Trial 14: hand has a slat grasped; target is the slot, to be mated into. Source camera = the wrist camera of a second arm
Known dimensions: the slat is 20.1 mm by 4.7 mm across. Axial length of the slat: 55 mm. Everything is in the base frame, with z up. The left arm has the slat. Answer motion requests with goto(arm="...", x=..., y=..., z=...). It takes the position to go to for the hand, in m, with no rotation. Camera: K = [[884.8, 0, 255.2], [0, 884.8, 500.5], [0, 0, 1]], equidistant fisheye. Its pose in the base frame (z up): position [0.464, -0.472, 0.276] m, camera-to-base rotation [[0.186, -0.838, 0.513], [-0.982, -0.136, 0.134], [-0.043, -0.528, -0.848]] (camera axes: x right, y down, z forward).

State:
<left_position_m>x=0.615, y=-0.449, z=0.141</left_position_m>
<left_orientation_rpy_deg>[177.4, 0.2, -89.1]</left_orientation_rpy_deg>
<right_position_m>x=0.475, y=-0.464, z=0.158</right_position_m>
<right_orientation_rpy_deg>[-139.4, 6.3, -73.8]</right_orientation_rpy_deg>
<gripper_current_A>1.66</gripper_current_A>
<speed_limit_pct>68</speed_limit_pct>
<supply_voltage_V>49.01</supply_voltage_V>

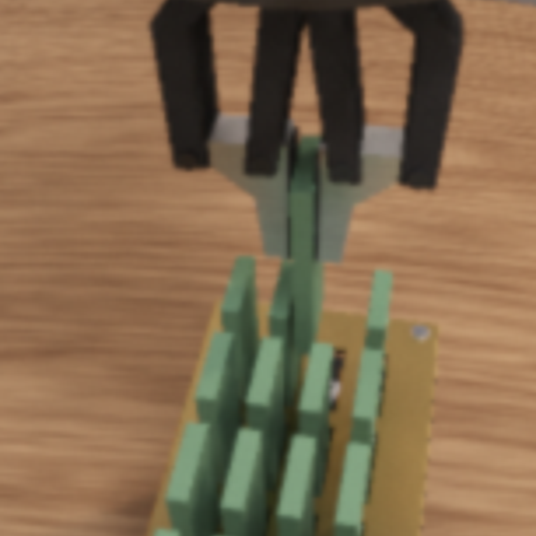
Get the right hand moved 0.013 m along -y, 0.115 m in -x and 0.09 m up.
goto(arm="right", x=0.360, y=-0.477, z=0.248)
